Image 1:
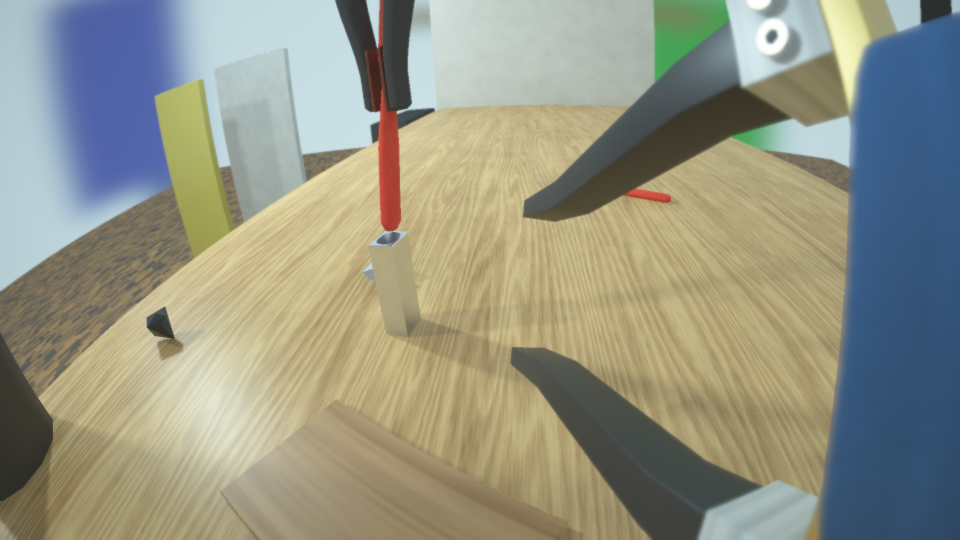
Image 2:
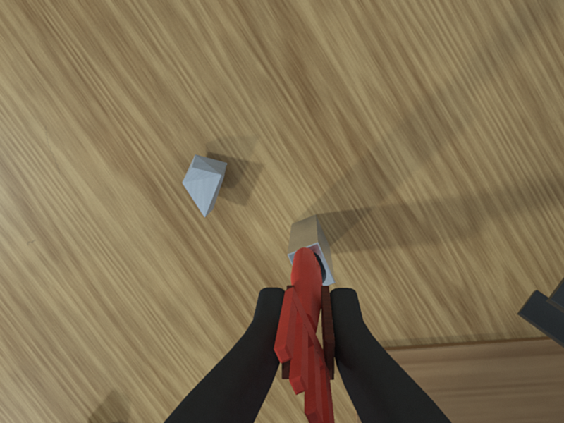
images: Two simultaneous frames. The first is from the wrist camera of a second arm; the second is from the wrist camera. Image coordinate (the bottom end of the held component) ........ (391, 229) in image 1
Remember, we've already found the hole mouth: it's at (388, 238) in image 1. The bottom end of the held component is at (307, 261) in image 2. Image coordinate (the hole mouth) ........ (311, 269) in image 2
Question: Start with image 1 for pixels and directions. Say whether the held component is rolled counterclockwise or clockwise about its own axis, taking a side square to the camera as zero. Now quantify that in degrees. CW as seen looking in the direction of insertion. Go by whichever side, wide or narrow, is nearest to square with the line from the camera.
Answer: 26° clockwise

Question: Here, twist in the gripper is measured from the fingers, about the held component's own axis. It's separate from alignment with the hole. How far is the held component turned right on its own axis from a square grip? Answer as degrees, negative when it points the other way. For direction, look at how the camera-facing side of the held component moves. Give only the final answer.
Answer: 25

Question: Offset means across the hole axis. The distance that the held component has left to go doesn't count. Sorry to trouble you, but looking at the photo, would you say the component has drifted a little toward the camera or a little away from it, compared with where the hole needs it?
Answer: away

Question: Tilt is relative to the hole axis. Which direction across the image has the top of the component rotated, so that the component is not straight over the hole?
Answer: Right

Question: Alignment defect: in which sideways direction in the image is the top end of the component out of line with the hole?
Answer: Right

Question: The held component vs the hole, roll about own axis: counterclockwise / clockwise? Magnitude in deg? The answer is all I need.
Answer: 2° counterclockwise

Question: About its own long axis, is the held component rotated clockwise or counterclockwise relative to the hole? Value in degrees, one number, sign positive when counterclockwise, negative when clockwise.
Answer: 2

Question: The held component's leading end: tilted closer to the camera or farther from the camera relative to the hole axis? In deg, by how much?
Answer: 5° closer
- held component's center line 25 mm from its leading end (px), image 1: (389, 179)
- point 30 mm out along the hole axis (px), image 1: (379, 178)
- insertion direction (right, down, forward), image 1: [0.06, 0.88, 0.46]
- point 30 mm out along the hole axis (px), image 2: (312, 297)
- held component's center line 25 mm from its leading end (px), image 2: (307, 274)
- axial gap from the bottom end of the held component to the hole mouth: 2.9 mm
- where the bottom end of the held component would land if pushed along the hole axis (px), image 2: (307, 259)
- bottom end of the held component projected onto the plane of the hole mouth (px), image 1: (392, 234)

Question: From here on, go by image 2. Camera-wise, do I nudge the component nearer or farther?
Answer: farther

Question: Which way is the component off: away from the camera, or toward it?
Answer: toward

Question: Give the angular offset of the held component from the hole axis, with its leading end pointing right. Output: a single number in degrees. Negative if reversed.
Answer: 0
